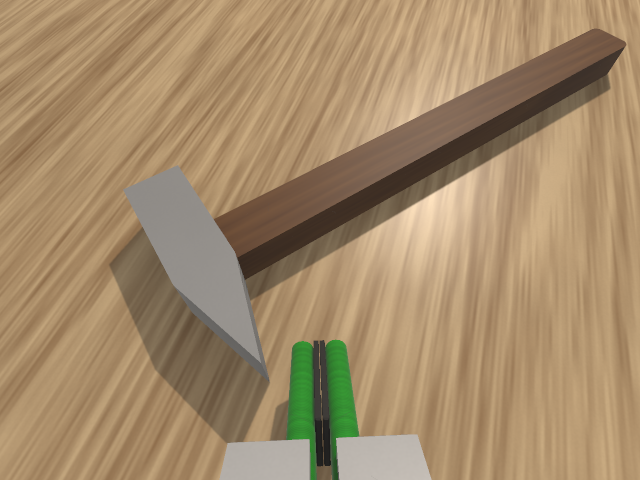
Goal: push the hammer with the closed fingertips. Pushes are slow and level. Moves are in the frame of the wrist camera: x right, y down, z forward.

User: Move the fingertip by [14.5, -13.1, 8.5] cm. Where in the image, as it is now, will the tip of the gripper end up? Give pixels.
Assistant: [596, 59]

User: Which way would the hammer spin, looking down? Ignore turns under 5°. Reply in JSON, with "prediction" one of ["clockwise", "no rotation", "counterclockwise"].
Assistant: {"prediction": "no rotation"}

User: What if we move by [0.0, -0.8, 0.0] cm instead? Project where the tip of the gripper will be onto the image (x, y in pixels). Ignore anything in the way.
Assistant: [319, 334]

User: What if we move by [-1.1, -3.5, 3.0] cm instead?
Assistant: [289, 245]

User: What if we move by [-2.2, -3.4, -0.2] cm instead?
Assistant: [245, 251]

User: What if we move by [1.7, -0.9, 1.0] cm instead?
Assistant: [371, 323]

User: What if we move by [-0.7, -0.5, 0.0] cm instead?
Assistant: [297, 343]
